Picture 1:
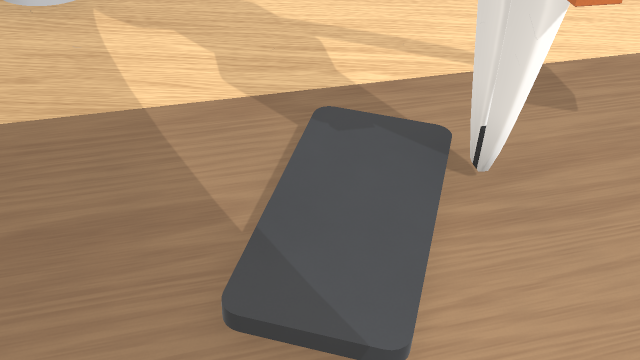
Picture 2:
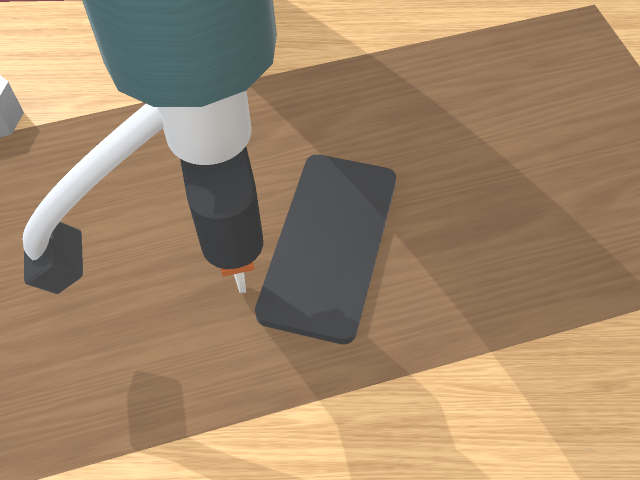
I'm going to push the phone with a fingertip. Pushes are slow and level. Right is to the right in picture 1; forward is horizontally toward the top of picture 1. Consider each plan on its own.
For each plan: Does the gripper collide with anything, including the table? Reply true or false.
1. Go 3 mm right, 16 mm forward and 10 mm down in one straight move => true
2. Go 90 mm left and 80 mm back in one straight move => true
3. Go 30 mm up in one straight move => false
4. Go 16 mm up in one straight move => false
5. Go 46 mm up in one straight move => false
